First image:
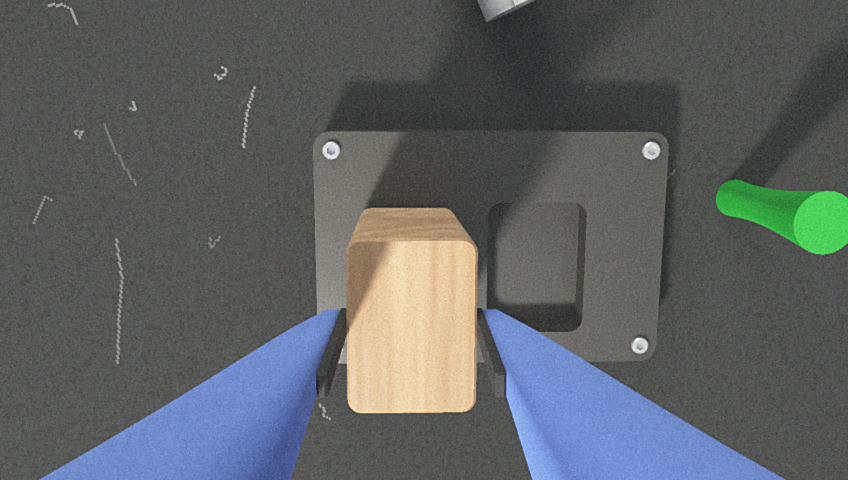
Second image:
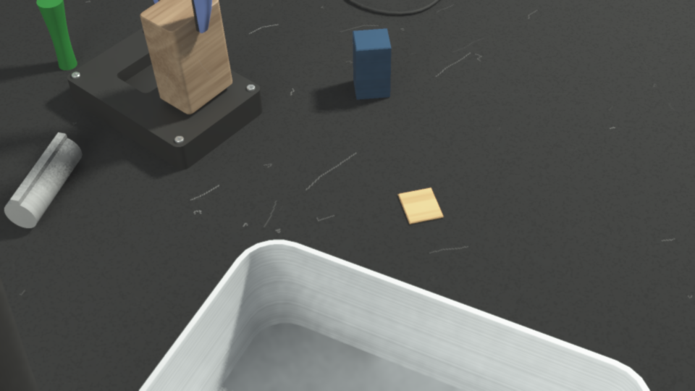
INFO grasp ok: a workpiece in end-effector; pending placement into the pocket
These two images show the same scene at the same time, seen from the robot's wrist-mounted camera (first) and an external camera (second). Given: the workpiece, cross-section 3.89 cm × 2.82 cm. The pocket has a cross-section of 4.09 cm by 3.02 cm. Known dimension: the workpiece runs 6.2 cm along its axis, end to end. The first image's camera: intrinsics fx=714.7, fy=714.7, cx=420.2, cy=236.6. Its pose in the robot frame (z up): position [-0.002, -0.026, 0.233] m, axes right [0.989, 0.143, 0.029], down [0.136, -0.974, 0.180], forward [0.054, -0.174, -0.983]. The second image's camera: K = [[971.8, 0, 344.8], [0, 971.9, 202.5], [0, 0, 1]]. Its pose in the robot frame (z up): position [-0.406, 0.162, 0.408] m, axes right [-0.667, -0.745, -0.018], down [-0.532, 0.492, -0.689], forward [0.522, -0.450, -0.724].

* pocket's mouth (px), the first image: (535, 268)
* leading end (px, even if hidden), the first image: (407, 271)
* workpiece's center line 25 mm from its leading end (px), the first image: (408, 289)
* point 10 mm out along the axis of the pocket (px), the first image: (542, 276)
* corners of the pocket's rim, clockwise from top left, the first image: (488, 202), (587, 202), (581, 331), (485, 332)
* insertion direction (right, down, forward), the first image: [-0.03, -0.18, 0.98]
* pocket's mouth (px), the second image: (154, 69)
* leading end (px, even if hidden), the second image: (196, 89)
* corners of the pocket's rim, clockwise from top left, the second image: (114, 75), (161, 44), (193, 62), (146, 94)
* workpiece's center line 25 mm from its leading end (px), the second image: (190, 58)
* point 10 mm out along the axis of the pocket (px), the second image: (151, 56)
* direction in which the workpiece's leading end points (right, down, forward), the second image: [0.05, 0.67, 0.74]
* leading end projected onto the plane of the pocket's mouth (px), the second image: (197, 94)
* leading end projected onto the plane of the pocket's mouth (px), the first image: (407, 269)

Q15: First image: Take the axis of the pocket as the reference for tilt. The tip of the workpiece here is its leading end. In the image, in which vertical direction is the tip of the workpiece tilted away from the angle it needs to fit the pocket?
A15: Down

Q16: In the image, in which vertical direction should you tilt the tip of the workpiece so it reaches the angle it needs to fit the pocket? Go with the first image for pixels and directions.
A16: Up

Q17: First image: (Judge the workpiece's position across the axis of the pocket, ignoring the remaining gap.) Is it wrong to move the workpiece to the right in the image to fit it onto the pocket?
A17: No

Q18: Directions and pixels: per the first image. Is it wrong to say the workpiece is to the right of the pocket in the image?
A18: Yes

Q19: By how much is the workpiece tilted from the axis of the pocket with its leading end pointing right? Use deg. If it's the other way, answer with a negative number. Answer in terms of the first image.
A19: 0

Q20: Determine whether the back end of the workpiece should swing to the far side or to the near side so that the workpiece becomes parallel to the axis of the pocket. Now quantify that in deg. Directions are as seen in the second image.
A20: 1 degree to the far side

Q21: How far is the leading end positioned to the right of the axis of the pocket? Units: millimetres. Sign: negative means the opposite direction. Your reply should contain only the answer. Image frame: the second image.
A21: +23.7

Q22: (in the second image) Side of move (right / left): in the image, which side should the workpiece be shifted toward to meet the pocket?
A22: Left
